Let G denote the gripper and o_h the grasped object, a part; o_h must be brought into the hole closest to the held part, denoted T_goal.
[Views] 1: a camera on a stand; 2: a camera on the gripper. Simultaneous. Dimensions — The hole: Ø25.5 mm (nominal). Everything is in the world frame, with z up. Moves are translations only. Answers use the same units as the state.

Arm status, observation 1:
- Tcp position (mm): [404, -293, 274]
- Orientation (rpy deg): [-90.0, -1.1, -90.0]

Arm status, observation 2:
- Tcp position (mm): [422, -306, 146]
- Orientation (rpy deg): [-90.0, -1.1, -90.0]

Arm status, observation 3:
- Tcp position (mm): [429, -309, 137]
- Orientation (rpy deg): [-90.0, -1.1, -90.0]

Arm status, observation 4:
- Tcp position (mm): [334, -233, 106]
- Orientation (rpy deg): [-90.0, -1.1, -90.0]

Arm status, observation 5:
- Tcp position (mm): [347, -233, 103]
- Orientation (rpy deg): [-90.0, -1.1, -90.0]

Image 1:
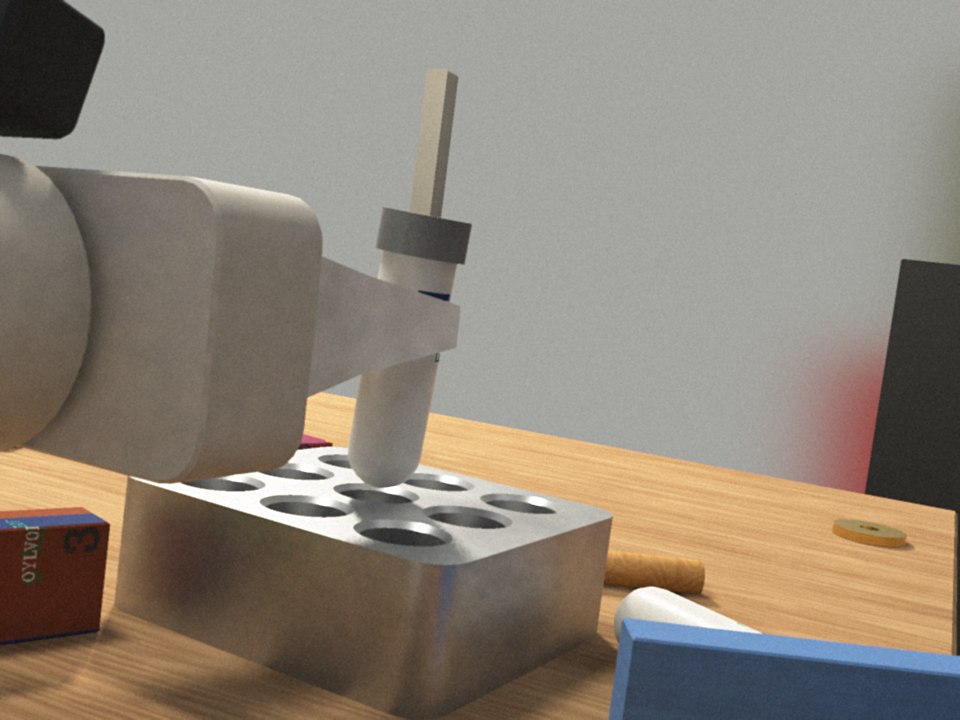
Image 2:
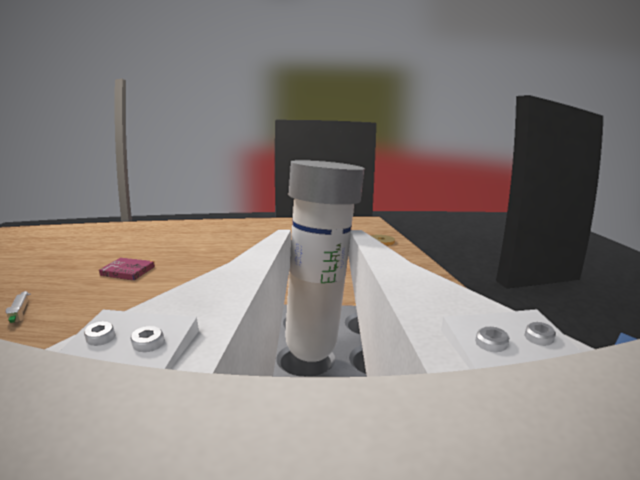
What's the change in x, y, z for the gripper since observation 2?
[-75, 73, -43]

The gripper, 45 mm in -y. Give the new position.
[347, -278, 103]
